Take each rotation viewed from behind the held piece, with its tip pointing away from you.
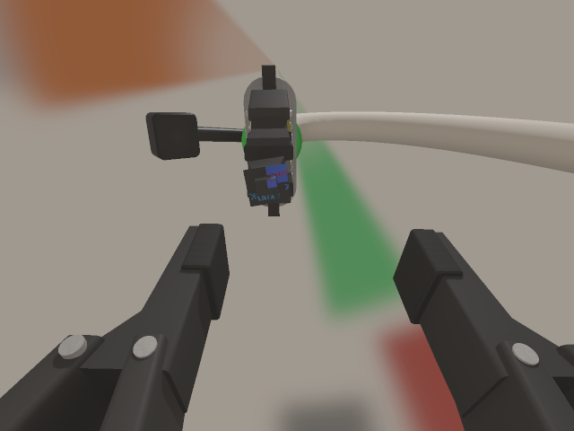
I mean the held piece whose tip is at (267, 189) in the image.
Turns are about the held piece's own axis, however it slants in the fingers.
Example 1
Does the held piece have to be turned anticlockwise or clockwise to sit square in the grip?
anticlockwise
